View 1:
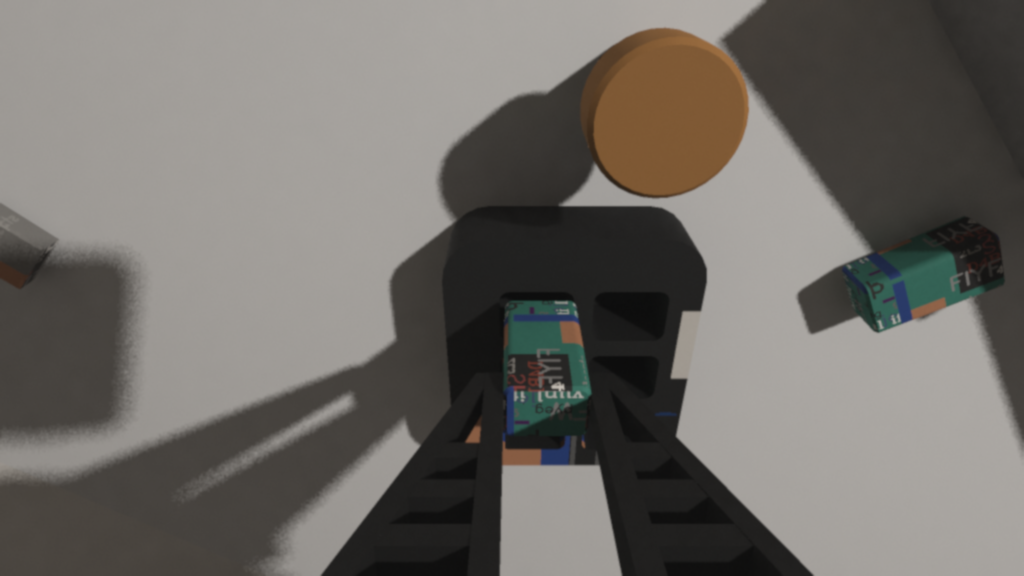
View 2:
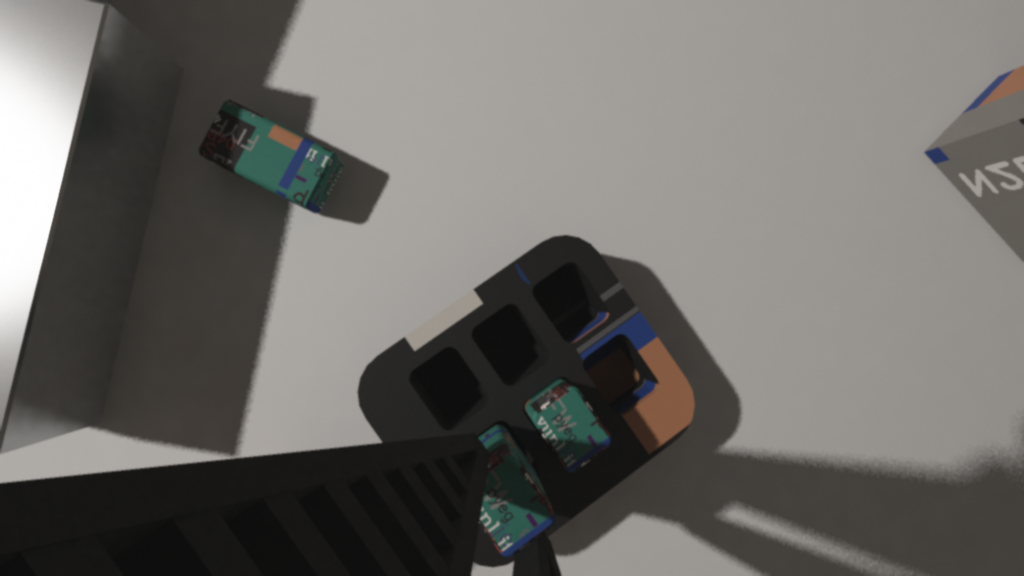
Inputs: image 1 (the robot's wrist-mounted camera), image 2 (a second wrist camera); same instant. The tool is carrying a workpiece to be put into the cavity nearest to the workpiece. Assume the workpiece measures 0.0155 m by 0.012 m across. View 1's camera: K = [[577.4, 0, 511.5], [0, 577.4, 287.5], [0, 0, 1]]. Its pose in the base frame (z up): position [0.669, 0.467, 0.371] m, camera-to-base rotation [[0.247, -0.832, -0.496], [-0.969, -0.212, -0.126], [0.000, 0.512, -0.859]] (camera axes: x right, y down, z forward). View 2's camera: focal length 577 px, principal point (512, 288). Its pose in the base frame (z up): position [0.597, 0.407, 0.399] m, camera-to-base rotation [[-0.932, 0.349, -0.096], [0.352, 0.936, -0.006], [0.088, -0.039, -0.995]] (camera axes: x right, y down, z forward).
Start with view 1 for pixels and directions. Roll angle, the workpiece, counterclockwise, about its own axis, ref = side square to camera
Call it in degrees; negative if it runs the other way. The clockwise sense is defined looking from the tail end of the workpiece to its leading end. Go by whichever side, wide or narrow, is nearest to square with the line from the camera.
-5
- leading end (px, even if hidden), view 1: (539, 322)
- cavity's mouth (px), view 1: (536, 317)
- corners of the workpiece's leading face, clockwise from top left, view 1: (507, 301), (573, 301), (570, 341), (508, 341)
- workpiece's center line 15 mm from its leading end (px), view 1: (543, 364)
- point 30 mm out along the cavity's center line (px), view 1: (542, 408)
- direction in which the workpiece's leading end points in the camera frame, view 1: [0.00, -0.51, 0.86]
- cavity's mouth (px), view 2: (500, 462)
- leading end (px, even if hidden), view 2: (498, 463)
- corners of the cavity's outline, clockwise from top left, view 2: (457, 450), (503, 416), (544, 474), (498, 508)
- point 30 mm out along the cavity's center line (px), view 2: (512, 505)
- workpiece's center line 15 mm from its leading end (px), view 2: (503, 483)
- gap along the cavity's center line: 0.0027 m
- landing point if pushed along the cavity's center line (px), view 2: (497, 460)
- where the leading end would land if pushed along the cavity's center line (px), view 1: (539, 315)
